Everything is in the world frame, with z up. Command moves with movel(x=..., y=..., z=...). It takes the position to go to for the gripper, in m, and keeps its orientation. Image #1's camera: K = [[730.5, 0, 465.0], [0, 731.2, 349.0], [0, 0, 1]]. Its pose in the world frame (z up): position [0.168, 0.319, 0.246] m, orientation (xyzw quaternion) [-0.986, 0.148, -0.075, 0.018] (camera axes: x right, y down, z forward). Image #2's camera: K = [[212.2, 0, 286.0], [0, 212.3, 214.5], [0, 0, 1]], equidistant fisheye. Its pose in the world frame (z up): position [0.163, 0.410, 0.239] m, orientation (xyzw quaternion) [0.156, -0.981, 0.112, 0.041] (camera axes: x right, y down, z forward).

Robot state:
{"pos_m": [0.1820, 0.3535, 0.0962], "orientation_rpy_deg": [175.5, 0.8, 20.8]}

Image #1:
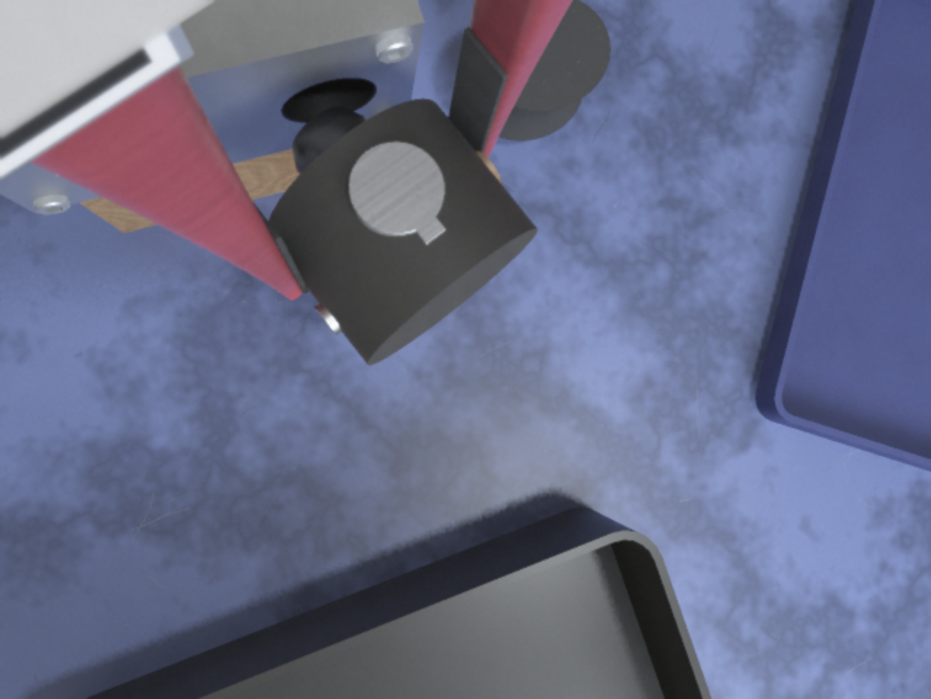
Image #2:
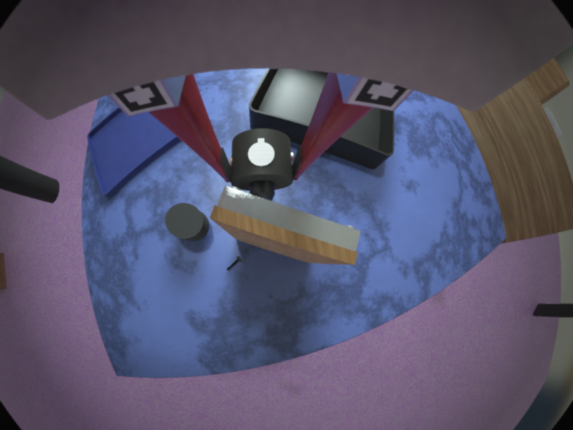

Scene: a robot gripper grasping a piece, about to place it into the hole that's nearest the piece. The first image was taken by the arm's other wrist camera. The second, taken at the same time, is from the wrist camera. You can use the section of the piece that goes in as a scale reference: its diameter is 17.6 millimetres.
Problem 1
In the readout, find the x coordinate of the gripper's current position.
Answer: 0.1820 m
